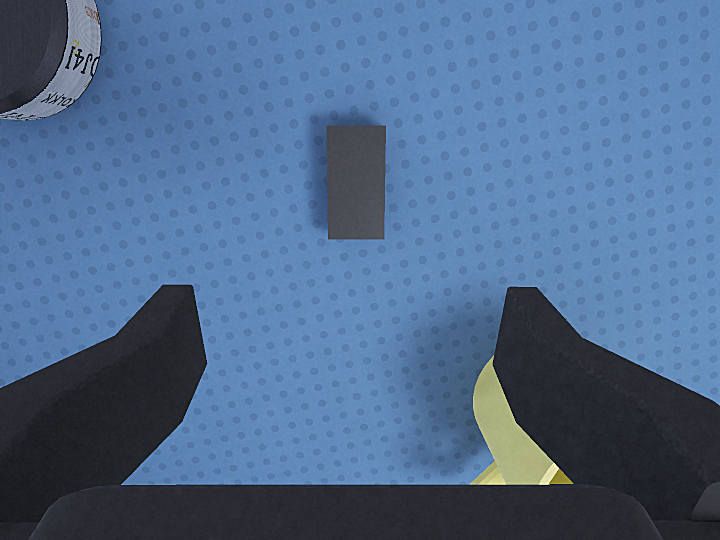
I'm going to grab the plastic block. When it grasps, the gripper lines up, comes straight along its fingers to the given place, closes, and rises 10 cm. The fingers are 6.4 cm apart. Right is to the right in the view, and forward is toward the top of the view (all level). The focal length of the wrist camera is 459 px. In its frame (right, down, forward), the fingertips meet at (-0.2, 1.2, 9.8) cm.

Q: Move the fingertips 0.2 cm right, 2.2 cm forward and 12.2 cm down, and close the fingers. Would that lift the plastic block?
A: No.

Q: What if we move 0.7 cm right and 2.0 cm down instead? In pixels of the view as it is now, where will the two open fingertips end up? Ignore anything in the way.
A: (253, 299) and (503, 300)

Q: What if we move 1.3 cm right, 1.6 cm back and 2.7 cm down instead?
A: (283, 347) and (511, 348)

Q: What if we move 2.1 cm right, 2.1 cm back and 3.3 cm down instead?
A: (314, 354) and (530, 355)

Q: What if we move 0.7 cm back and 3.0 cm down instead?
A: (237, 312) and (464, 313)

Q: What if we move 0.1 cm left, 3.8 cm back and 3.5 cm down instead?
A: (243, 403) and (451, 404)

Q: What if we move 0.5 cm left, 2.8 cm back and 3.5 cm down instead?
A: (230, 373) and (441, 374)
